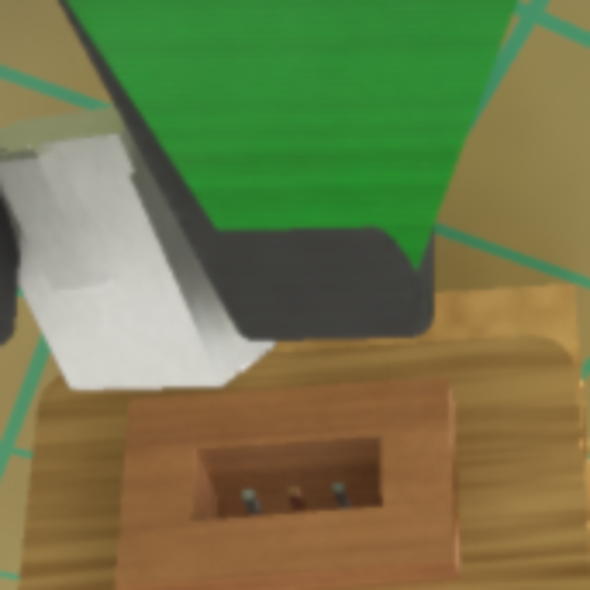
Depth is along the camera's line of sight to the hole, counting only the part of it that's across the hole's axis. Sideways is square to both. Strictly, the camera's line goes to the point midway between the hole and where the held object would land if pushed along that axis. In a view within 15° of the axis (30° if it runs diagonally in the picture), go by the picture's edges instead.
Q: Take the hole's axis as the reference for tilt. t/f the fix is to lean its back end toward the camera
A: true

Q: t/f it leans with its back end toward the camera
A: false

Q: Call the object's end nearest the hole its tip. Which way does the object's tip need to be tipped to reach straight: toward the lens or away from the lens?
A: Away from the lens, by 31°.

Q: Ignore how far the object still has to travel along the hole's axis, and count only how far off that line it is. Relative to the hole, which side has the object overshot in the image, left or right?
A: Left

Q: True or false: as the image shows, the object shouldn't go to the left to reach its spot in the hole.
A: True
